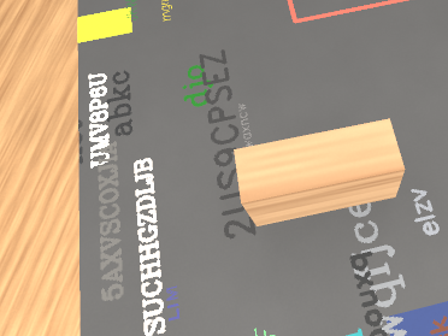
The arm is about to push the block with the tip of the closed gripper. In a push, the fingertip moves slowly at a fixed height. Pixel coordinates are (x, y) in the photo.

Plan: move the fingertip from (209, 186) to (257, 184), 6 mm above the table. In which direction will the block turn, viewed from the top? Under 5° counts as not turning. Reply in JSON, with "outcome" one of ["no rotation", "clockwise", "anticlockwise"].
{"outcome": "no rotation"}
